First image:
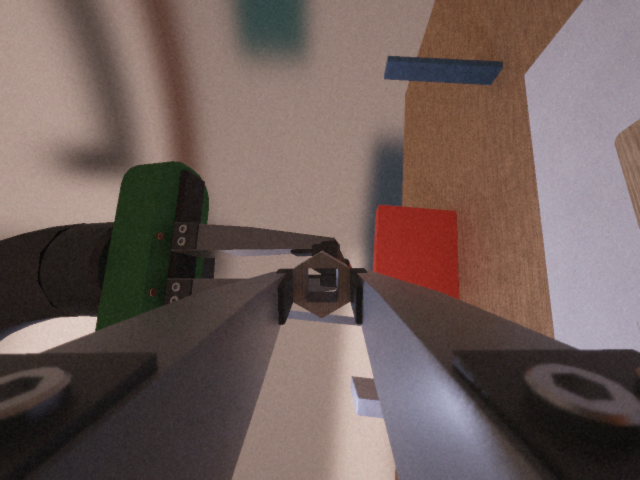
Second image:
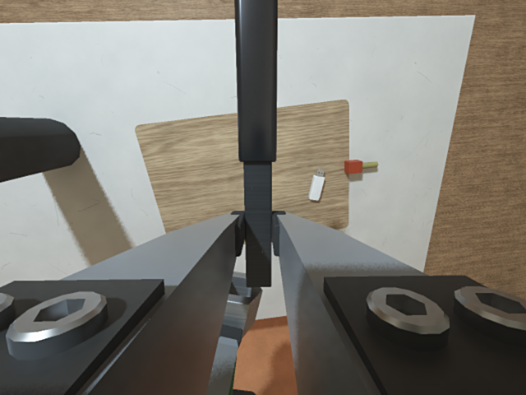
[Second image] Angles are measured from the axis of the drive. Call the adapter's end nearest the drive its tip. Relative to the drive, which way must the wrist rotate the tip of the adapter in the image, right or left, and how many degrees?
Left, 11 degrees

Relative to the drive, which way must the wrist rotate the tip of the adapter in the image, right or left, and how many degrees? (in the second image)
Left, 11 degrees

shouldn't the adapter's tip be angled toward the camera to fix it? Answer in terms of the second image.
no

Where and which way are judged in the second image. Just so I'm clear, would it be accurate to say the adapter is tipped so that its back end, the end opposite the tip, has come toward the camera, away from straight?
No

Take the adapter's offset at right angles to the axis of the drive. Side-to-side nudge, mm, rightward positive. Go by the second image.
10.5 mm

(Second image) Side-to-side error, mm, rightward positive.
-10.5 mm
